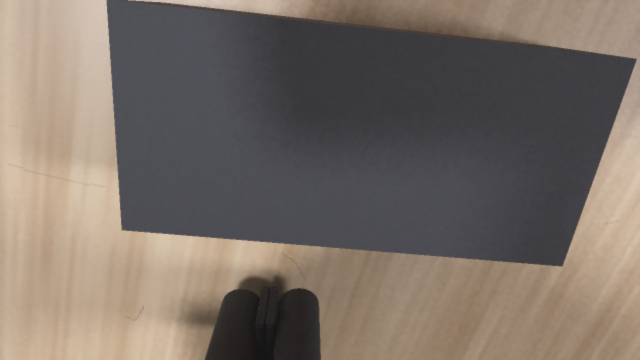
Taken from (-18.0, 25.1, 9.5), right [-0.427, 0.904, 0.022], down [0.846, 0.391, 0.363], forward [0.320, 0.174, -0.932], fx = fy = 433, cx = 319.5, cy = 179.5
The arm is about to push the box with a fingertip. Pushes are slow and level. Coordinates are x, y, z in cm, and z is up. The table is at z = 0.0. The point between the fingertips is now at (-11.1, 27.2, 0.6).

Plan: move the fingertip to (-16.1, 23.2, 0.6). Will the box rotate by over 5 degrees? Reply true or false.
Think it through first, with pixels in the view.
The push goes from (271, 316) to (182, 63).
In the view, it goes mostly up.
The center of mass is at (355, 129). Projected to the push's height, it's at (352, 121).
The push's line passes left of the center of mass.
Pushing up, left of the center of mass, turns it clockwise.
Answer: true
